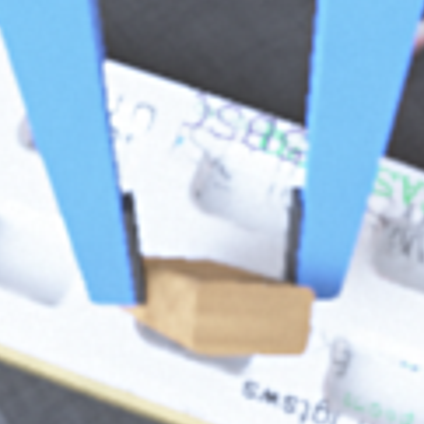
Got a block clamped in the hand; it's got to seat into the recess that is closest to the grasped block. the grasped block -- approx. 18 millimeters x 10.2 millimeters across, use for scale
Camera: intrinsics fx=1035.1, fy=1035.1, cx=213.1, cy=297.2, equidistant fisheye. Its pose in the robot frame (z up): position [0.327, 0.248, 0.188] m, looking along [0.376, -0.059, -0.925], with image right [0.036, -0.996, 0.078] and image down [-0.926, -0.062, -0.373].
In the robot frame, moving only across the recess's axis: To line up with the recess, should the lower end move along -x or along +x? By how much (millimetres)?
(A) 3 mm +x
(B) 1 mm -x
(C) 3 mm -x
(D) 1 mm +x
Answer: C
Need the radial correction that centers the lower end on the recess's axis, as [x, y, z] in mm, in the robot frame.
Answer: [-3.0, -7.5, 0.0]
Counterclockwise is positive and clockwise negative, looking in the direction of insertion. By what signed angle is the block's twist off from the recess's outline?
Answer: +21°
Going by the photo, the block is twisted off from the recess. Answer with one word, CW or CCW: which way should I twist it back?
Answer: CW
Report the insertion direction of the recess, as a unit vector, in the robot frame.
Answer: [0.00, 0.00, -1.00]
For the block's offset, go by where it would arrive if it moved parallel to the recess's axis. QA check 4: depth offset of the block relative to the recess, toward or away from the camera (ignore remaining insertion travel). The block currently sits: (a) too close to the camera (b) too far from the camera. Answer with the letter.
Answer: b
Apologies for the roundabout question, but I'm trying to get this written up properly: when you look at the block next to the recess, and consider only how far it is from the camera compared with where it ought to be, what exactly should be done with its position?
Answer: Move it closer to the camera
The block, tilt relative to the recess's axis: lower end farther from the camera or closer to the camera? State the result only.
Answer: farther
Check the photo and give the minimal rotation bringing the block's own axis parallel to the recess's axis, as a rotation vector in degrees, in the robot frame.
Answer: [-19, 28, 0]
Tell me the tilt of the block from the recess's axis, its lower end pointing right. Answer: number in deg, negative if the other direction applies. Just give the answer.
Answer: -21
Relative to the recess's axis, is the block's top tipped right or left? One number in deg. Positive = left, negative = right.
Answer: -21
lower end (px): (167, 284)
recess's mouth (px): (206, 318)
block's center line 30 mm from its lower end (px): (232, 311)
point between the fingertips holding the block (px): (214, 294)
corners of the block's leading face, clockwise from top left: (120, 252), (218, 258), (212, 316), (114, 311)
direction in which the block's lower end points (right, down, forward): [-0.36, -0.14, 0.92]
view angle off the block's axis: 20°
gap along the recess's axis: 7 mm
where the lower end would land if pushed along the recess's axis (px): (165, 300)
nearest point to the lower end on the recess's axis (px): (209, 303)
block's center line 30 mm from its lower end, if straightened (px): (174, 205)
